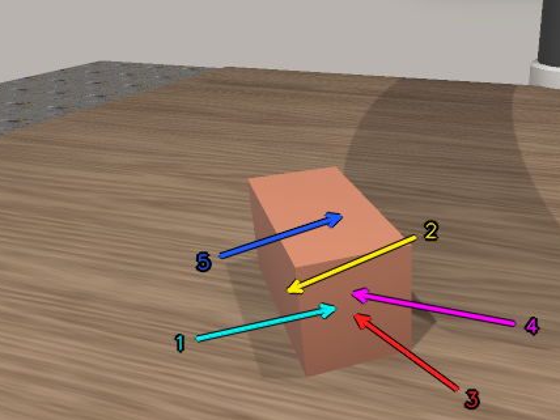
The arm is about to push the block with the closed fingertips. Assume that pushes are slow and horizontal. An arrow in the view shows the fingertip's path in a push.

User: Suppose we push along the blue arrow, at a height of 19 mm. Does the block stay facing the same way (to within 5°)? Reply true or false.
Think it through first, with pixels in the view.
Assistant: The push goes from [221, 255] to [338, 217].
In the view, it goes mostly right.
The center of mass is at [322, 257]. Projected to the push's height, it's at [323, 263].
The push's line passes above the center of mass.
Pushing right, above the center of mass, turns it clockwise.
Answer: false
